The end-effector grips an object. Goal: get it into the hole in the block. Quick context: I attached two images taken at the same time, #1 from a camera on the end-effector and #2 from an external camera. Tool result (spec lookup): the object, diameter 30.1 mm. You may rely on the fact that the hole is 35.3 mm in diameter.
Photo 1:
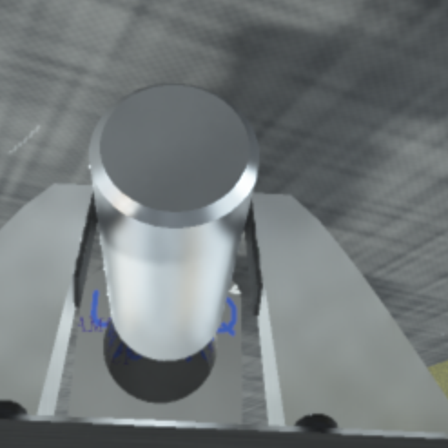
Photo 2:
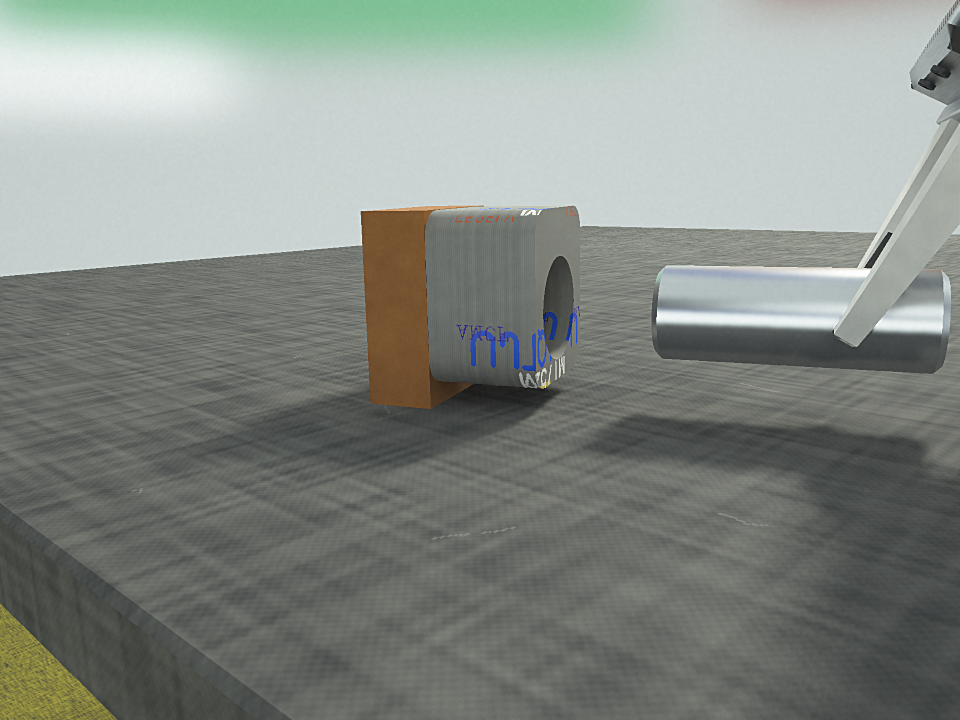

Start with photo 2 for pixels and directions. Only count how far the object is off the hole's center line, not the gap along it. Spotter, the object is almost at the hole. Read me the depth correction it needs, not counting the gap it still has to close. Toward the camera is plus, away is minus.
-1.4 mm
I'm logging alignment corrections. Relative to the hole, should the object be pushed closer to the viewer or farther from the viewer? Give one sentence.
It should be pushed farther from the viewer.
